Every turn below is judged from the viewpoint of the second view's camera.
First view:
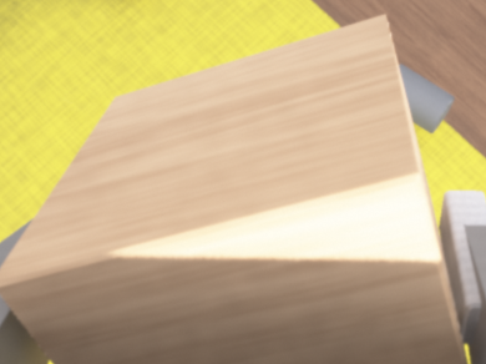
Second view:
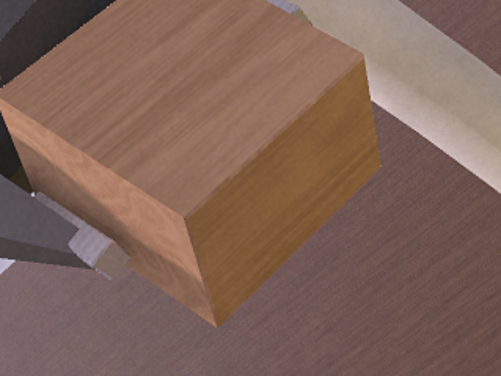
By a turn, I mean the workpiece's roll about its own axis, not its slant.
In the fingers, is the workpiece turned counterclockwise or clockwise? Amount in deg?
17° clockwise
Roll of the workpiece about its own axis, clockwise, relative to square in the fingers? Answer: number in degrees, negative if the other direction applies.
17
